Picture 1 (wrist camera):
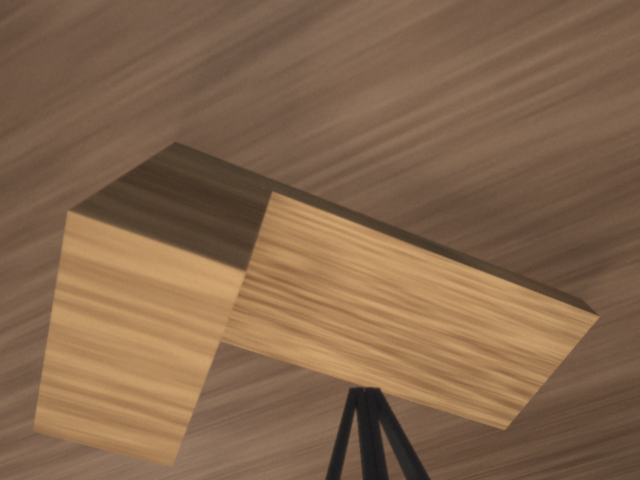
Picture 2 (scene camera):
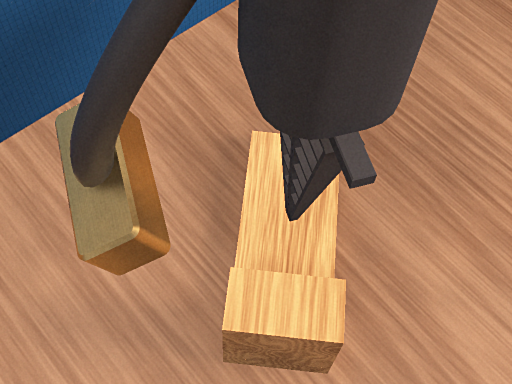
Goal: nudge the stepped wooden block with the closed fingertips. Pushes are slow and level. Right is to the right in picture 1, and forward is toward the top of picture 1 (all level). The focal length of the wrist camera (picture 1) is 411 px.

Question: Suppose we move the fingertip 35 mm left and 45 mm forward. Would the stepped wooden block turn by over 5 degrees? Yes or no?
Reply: Yes
